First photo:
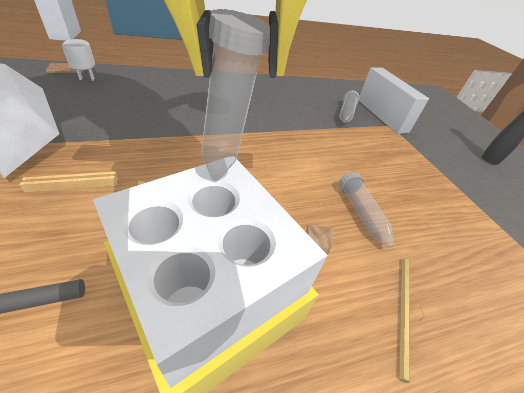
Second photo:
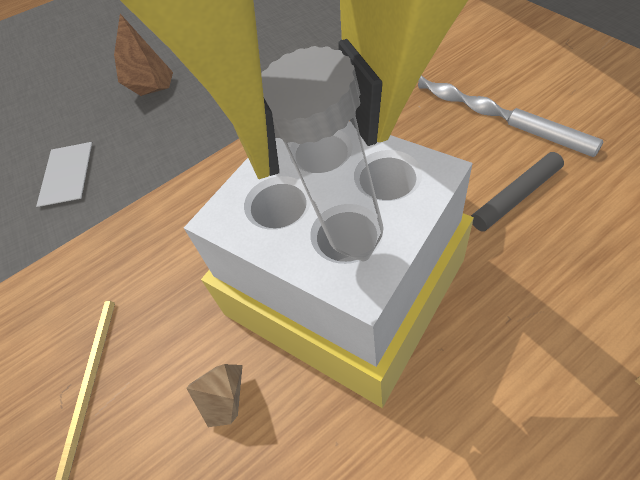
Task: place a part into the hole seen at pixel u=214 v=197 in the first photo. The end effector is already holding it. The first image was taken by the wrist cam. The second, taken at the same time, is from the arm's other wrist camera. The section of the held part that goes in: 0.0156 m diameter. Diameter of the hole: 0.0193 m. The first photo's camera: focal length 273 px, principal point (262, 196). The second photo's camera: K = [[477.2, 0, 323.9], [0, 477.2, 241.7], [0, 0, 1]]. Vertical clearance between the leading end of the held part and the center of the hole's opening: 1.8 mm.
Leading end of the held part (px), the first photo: (215, 177)
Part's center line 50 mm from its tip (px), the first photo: (233, 73)
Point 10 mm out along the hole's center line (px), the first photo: (214, 181)
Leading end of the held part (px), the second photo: (363, 255)
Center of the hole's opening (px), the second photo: (346, 232)
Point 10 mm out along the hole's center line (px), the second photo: (343, 213)
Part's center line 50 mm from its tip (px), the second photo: (323, 141)
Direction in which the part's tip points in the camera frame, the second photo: [0.24, 0.51, 0.83]
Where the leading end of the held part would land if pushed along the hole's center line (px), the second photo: (364, 258)
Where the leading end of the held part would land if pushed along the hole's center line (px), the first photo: (215, 180)
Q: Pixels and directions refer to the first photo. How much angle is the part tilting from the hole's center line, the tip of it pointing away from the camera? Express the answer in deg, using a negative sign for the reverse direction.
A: 1
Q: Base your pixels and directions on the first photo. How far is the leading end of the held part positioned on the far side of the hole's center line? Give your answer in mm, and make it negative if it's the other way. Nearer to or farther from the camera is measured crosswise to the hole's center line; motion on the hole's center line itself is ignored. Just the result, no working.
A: 11.4
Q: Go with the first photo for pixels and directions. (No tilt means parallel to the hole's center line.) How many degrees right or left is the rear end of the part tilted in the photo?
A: 7° right.
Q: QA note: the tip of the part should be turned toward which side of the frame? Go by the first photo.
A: Right
